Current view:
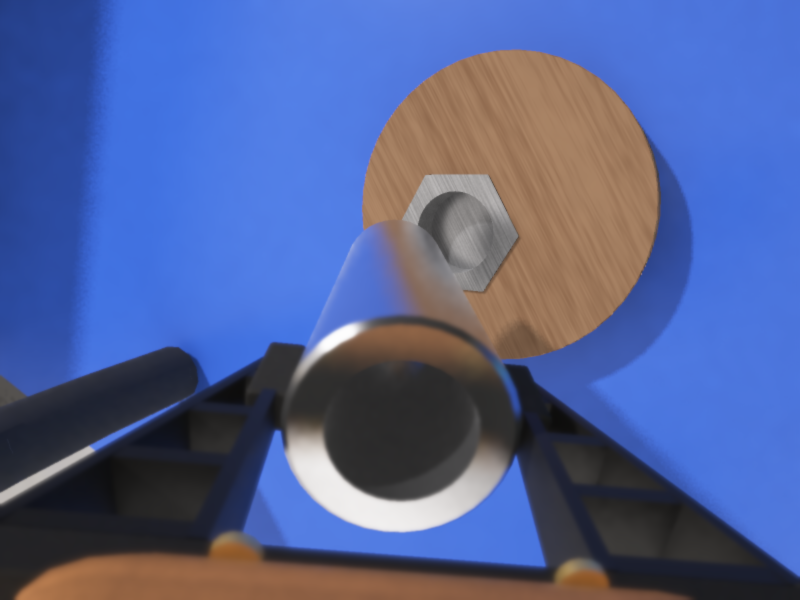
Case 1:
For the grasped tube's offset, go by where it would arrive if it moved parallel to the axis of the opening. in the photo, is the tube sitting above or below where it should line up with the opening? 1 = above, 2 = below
2
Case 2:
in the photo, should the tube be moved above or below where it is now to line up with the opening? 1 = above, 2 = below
1
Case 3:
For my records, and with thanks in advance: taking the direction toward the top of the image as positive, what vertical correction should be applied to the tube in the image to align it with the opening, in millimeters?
+9.7 mm
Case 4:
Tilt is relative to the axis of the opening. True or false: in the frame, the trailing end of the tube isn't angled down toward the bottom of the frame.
False
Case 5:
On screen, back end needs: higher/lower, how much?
Higher, 10°
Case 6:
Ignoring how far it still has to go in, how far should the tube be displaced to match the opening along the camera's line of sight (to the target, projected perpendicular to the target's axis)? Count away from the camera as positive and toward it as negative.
-6.7 mm
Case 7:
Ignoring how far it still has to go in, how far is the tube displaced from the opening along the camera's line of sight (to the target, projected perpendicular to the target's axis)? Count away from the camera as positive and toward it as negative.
+6.7 mm
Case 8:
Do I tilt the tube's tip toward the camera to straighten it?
Yes.
